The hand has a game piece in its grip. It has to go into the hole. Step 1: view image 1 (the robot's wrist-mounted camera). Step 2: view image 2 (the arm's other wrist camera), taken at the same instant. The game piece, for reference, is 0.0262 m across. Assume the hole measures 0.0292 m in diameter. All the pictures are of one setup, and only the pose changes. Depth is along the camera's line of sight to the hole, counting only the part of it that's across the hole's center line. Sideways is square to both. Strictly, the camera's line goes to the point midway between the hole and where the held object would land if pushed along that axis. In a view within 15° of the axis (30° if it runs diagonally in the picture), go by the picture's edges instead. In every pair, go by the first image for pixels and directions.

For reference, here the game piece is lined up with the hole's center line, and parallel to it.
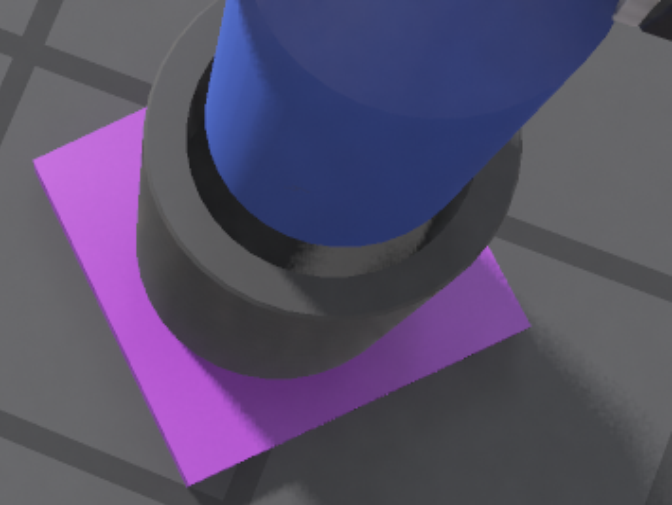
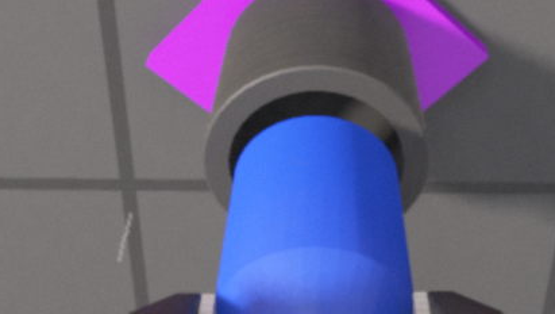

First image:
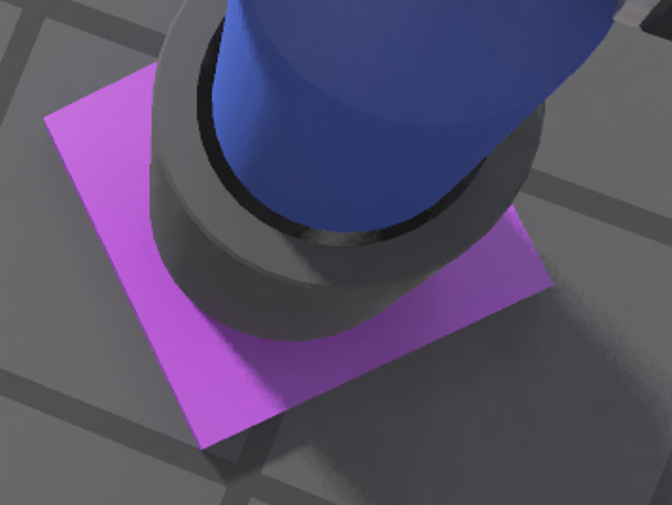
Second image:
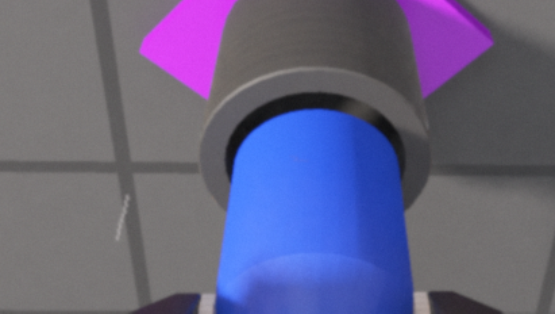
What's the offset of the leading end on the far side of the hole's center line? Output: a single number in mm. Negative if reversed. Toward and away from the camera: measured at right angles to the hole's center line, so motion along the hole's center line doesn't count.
-0.6
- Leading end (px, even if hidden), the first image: (348, 99)
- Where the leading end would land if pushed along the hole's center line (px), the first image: (345, 104)

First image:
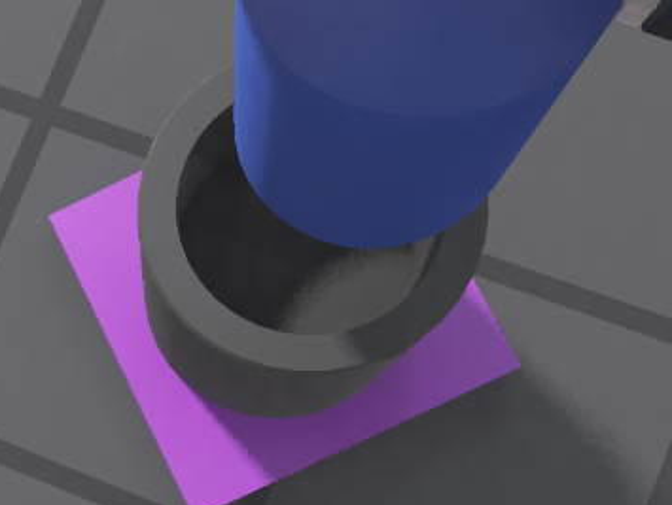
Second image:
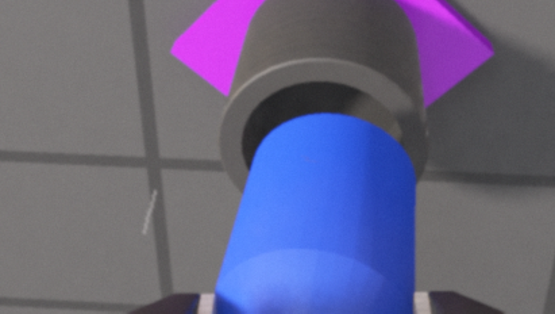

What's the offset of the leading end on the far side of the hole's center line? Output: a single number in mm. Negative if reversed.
4.8
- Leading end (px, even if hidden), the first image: (372, 118)
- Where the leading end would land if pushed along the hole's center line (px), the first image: (347, 172)

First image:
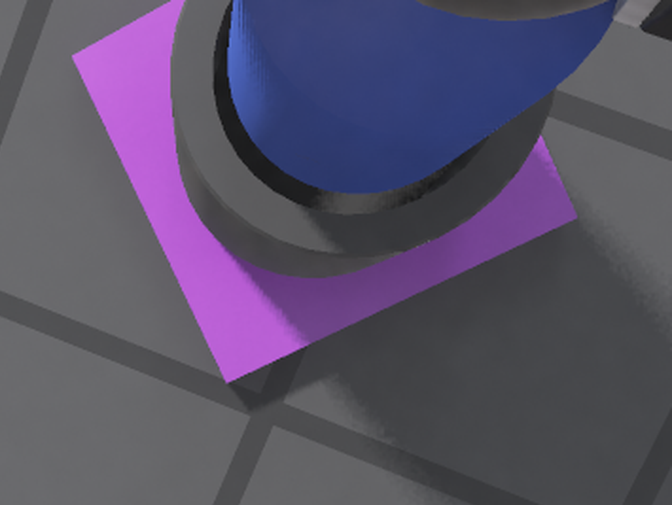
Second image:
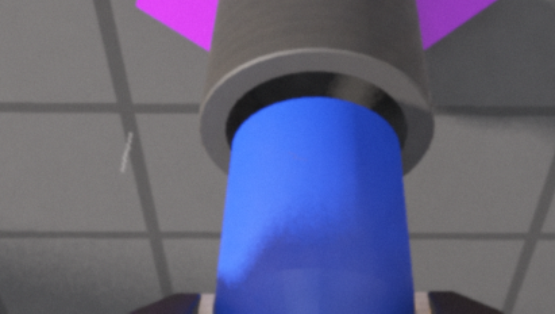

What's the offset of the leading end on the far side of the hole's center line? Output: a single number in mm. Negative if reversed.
-0.1
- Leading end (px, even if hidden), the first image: (365, 55)
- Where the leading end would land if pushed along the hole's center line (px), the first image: (359, 65)
